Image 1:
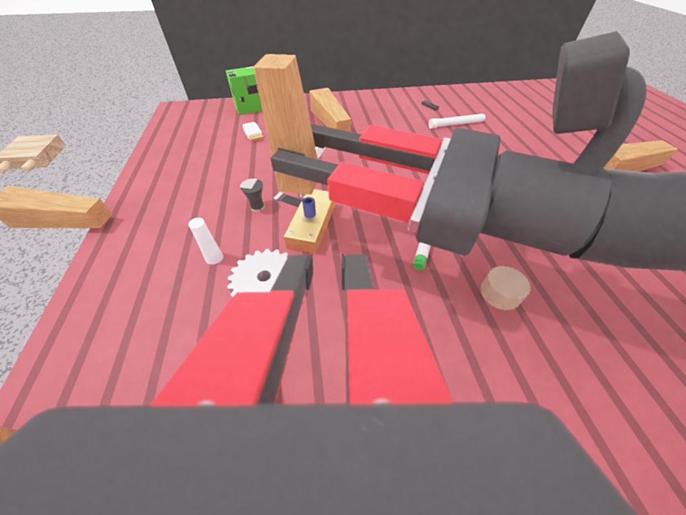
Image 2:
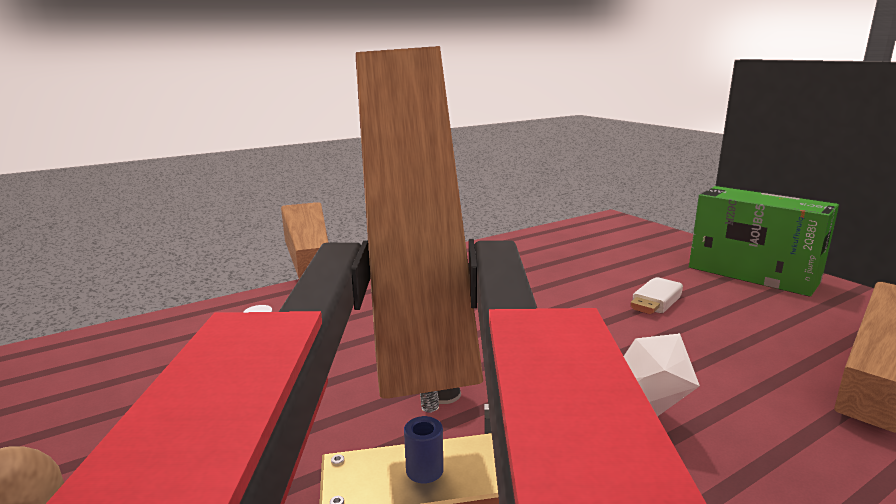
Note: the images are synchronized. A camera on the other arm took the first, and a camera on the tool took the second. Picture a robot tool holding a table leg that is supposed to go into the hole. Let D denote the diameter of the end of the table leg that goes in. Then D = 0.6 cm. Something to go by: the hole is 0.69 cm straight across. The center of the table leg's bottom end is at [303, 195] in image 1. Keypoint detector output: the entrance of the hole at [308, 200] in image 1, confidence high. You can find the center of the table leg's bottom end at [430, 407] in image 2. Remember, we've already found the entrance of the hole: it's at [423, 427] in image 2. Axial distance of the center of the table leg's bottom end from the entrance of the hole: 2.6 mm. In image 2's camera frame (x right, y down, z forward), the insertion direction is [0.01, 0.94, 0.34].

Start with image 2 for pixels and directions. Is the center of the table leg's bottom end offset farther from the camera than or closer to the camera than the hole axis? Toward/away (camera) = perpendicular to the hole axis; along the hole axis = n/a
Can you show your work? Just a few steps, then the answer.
Image 2: bottom at [430, 407], hole at [423, 427]
Image 1: bottom at [303, 195], hole at [308, 200]
Let g be the gap along the axis, d the offset away from image 2's camera, and s the offset to the right in image 2
s ≈ 2.5 mm
In image 2 it looks 6.1 mm out along the axis: 0.79 g + 0.61 d - 0.01 s = 6.1
In image 1 it looks -4.6 mm across the axis (right is positive): -0.88 d + 0.48 s = -4.6
Solving: g = 2.7 mm, d = 6.6 mm
Answer: Farther

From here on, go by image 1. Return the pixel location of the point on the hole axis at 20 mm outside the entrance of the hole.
[306, 182]

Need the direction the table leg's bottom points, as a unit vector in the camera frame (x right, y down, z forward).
[0.05, 0.60, 0.79]

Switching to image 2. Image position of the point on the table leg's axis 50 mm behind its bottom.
[416, 265]

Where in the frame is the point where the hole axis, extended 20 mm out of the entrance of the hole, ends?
[421, 373]

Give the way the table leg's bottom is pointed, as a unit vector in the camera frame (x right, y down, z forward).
[0.07, 0.95, 0.31]

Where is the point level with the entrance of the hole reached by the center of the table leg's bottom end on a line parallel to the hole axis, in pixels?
[430, 414]

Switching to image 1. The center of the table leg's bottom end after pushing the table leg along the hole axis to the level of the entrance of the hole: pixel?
[303, 197]

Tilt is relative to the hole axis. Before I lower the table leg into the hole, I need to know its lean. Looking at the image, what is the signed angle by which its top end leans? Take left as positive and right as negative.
4°

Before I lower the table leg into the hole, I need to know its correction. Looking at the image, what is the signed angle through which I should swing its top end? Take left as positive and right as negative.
-4°
